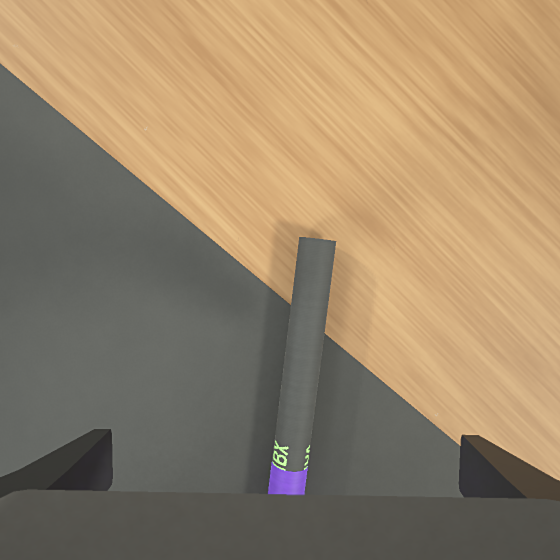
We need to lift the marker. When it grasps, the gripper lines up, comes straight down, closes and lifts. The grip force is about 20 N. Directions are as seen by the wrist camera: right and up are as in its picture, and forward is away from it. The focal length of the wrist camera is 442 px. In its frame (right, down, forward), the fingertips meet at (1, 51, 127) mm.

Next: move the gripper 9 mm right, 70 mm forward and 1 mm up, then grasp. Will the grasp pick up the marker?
Yes.
